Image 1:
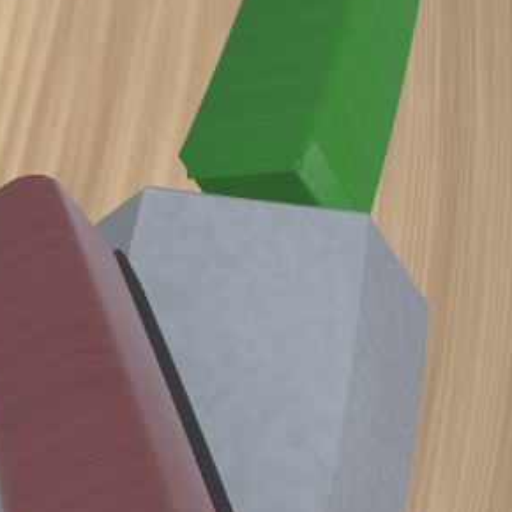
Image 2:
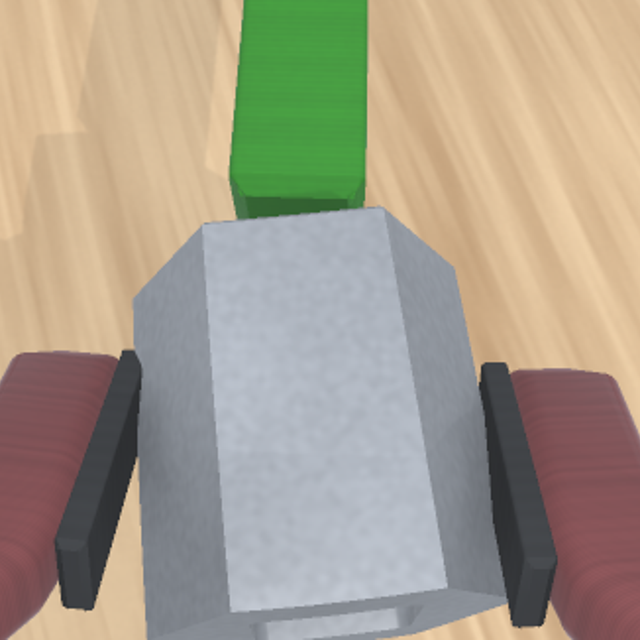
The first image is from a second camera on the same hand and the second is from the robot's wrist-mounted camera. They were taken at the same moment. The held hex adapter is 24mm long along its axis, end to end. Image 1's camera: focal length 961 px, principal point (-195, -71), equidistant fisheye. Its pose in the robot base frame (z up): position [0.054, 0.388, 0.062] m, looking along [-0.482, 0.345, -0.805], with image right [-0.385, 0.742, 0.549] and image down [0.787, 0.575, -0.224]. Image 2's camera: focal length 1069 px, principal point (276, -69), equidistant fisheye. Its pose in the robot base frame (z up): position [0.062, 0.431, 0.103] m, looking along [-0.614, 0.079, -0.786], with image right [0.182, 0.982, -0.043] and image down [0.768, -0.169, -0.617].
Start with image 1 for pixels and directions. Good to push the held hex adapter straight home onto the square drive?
No. Tilt the held hex adapter's rear end 11° left and 3° to the near side, pivoting on its leading end. Then slide it straight on.
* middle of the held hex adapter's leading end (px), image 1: (241, 280)
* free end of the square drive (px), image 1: (266, 211)
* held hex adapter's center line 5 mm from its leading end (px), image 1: (225, 361)
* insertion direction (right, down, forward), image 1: [0.55, -0.63, 0.55]
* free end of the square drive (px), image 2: (297, 217)
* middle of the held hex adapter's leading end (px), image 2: (294, 281)
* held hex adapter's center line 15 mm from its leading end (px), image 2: (318, 487)
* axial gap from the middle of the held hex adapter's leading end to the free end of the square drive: 5 mm
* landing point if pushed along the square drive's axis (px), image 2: (297, 217)
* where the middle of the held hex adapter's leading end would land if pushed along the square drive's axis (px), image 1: (267, 211)
